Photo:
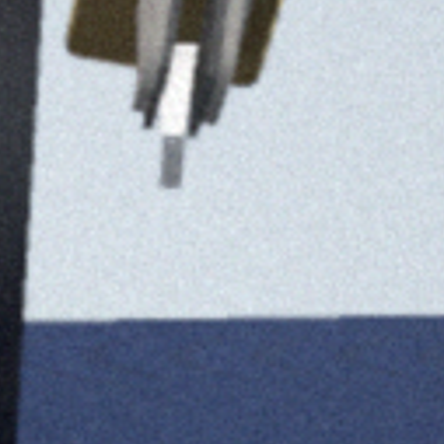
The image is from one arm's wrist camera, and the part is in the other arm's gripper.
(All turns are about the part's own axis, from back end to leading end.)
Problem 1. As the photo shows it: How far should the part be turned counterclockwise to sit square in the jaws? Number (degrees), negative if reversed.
-11

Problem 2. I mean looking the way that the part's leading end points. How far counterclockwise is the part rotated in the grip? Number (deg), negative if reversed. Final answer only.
-11

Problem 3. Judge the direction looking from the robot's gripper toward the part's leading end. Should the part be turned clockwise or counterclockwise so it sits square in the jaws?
counterclockwise

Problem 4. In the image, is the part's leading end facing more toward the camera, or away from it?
toward

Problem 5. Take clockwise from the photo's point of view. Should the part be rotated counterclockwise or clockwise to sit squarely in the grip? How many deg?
clockwise, 11°
